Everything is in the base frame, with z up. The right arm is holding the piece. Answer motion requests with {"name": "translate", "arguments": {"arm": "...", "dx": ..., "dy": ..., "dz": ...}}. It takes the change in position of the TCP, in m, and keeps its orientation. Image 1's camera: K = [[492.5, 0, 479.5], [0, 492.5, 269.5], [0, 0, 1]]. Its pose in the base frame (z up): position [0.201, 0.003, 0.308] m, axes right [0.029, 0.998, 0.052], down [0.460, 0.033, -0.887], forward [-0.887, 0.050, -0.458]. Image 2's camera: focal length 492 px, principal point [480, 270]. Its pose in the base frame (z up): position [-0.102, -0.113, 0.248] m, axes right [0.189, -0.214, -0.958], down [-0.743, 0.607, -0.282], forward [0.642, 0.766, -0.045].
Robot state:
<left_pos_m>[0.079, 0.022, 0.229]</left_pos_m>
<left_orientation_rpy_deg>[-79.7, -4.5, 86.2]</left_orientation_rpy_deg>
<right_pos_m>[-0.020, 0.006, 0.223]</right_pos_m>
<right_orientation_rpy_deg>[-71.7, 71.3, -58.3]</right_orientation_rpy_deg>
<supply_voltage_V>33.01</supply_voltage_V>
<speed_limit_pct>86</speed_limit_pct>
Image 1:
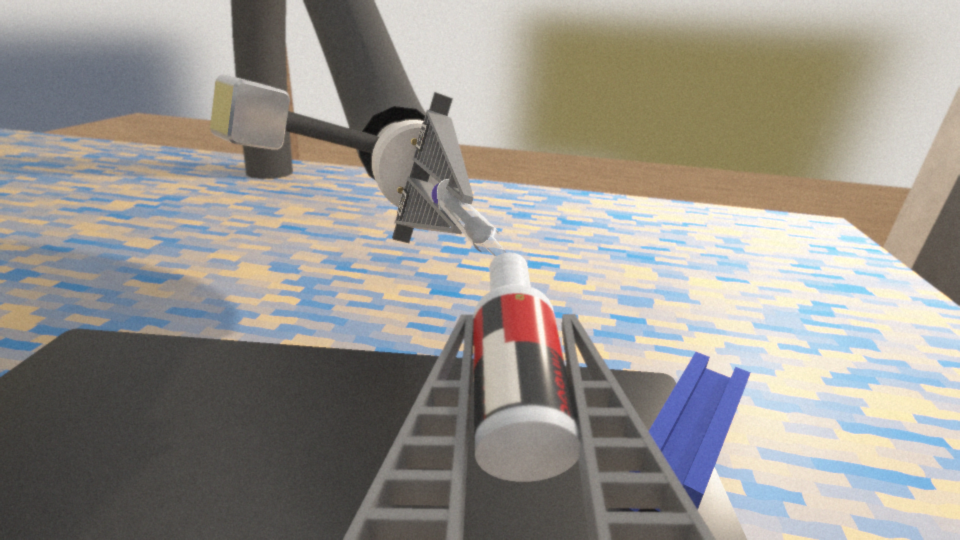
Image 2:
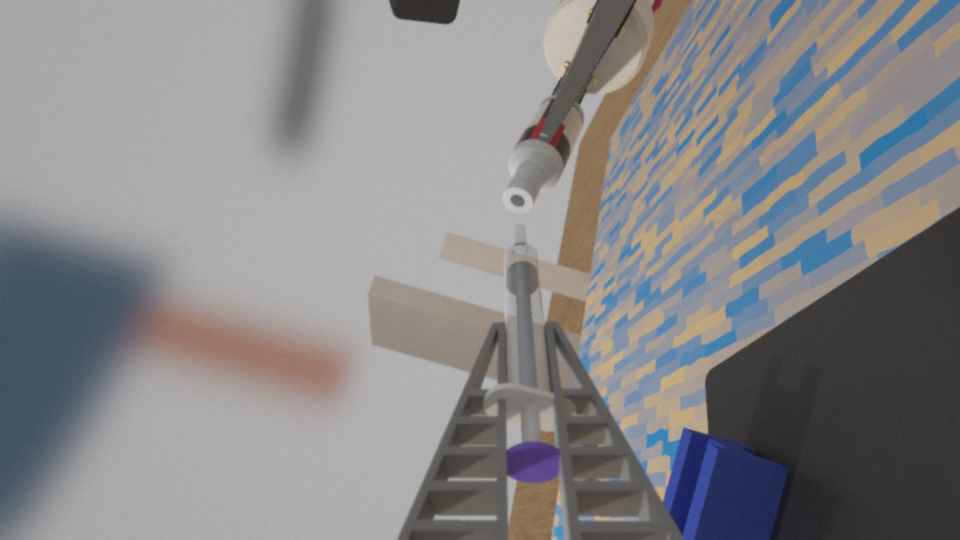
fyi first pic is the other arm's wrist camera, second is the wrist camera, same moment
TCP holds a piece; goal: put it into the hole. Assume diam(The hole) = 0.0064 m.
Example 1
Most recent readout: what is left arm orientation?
[-79.7, -4.5, 86.2]
